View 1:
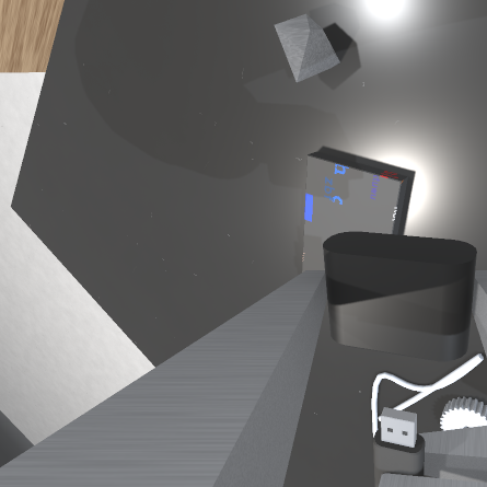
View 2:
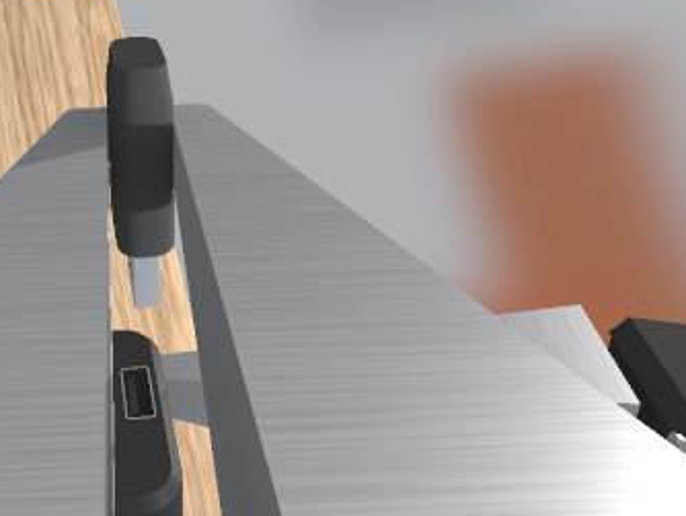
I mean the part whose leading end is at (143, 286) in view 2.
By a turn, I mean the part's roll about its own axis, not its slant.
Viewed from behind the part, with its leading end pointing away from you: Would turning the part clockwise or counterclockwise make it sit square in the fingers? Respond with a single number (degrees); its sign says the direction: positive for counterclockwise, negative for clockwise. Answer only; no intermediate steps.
-4
